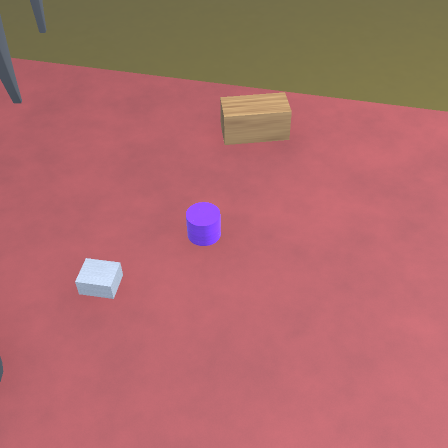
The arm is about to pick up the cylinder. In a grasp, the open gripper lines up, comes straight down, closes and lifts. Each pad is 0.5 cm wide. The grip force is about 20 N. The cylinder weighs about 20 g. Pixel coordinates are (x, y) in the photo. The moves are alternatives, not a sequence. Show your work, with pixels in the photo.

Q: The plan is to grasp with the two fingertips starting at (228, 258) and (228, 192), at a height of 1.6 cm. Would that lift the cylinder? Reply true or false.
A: Way in: clear.
Between the pads: nothing. They close 0.5 cm to the side of it.
Answer: false

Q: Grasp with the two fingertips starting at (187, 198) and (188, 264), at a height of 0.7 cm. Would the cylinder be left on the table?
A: Way in: clear.
The fingers overlap it by 2.1 cm from their tips.
They meet a corner or a slope.
That's too steep for friction to hold.
Answer: Yes
